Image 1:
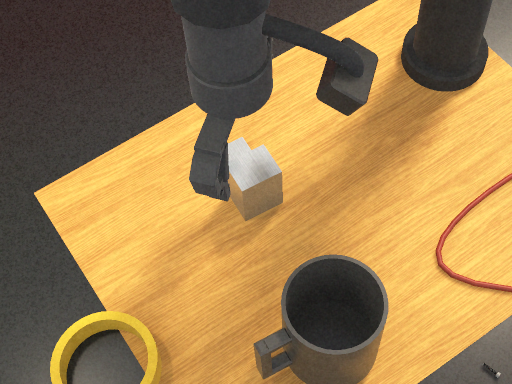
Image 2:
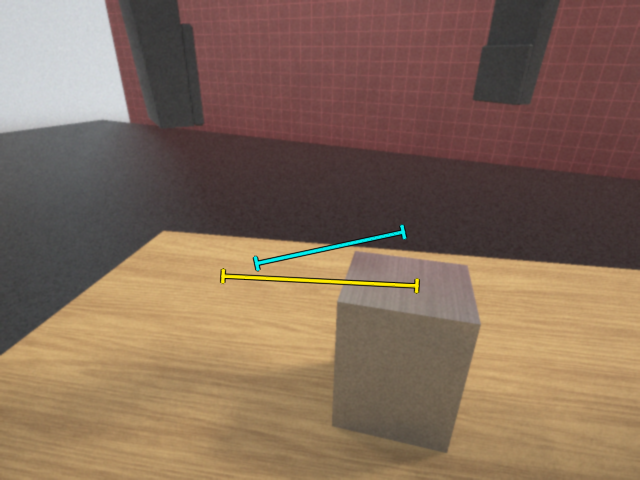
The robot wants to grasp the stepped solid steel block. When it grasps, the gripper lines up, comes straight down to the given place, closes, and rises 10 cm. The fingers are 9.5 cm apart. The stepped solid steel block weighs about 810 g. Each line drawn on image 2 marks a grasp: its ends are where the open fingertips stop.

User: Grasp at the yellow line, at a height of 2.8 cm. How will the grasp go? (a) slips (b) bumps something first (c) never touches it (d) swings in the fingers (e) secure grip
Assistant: c
